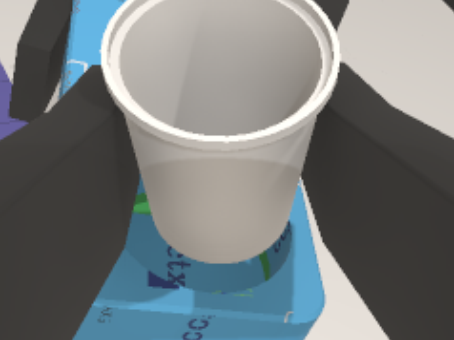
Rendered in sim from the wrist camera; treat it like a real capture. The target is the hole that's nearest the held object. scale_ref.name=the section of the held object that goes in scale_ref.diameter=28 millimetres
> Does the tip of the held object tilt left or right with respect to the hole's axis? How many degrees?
Right, 12°
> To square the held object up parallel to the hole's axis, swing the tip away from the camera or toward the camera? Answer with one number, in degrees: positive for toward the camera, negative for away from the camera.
+15
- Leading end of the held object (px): [221, 201]
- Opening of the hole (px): [202, 214]
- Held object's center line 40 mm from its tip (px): [221, 63]
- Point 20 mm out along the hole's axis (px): [231, 144]
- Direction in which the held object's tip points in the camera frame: [-0.04, 0.58, 0.81]
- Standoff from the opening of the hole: 4.8 mm
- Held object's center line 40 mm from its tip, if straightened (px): [289, 40]
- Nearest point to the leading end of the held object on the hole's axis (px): [209, 198]
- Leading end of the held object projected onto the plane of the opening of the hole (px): [214, 217]
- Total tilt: 20°
